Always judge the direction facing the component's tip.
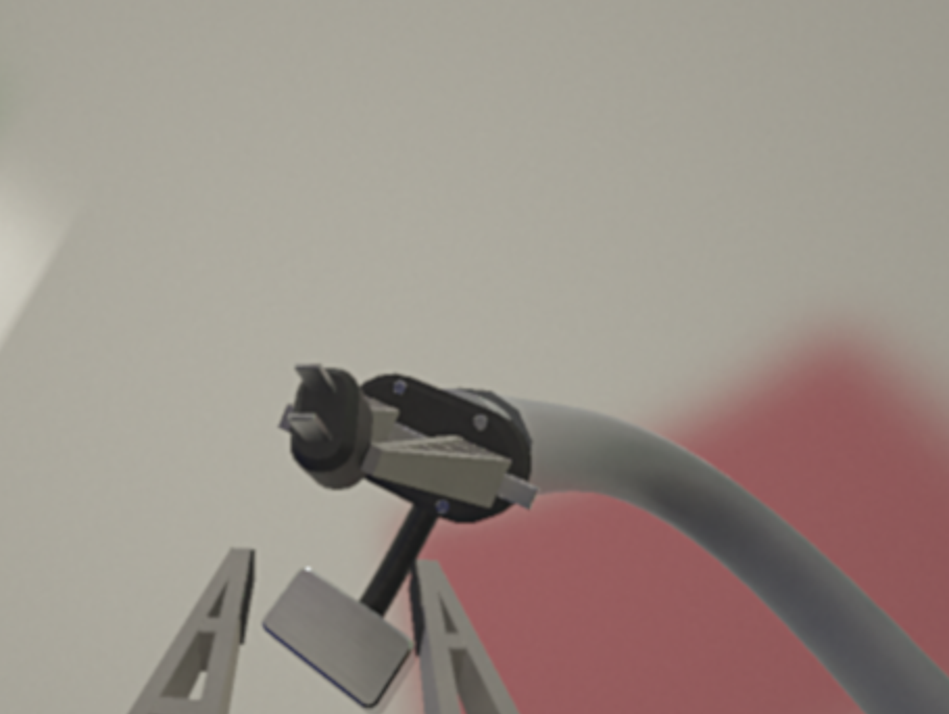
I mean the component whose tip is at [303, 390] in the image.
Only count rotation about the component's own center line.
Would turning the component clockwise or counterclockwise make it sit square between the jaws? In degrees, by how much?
25.5° clockwise
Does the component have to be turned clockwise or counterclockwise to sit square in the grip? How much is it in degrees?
25.5° clockwise
